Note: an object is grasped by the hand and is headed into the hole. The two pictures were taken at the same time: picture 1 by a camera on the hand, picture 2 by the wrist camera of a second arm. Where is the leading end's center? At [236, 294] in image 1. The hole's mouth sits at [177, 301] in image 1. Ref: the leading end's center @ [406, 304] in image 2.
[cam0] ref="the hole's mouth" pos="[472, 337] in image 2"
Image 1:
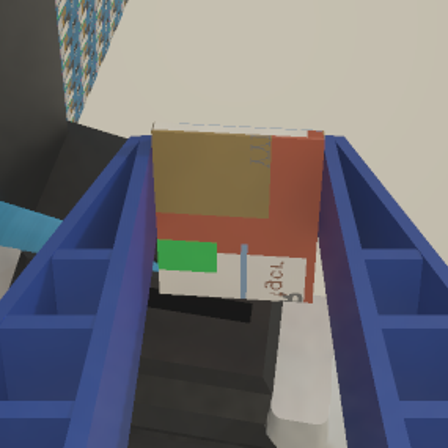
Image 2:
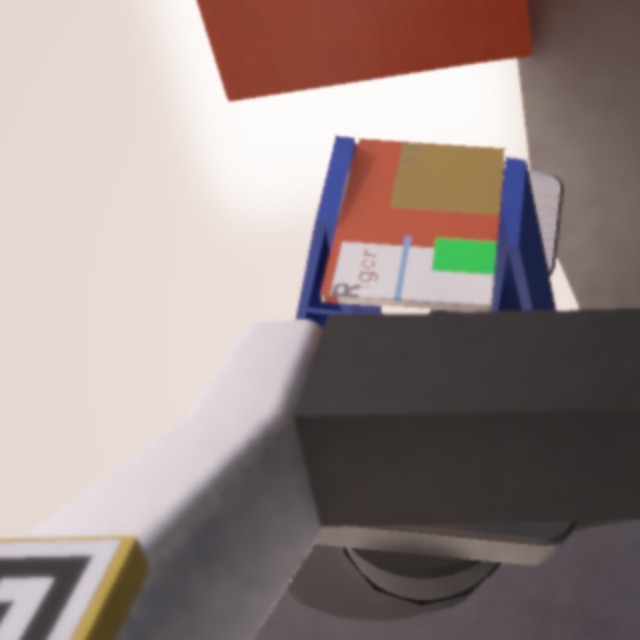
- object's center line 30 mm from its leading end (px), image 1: [237, 141]
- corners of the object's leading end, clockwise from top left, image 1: [161, 284], [312, 293], [312, 304], [159, 294]
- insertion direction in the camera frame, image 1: [-0.03, 0.63, 0.78]
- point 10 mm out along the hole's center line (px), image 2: [475, 297]
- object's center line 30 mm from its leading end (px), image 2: [431, 154]
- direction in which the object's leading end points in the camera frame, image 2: [-0.06, 0.84, -0.54]
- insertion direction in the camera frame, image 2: [0.02, 0.58, -0.82]
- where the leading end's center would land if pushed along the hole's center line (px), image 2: [398, 343]
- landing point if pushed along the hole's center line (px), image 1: [234, 315]
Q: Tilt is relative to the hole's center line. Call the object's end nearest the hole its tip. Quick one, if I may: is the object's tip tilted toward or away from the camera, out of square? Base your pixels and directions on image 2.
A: Away
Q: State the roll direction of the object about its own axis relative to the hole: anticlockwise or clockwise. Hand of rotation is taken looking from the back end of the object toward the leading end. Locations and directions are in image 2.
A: anticlockwise
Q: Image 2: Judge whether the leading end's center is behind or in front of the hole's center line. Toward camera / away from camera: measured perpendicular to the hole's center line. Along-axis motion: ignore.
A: behind
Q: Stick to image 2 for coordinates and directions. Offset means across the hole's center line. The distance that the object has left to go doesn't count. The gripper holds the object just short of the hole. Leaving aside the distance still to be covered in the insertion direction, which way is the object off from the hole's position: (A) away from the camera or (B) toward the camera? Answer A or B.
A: A
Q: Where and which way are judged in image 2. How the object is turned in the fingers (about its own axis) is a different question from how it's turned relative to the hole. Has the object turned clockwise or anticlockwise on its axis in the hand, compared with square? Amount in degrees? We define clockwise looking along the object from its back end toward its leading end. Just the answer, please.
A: clockwise, 4°
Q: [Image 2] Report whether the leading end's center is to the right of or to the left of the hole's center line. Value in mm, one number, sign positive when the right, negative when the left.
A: -9.5
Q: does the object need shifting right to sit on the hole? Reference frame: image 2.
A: yes
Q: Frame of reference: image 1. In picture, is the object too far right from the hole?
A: Yes
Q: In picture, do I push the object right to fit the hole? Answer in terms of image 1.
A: No
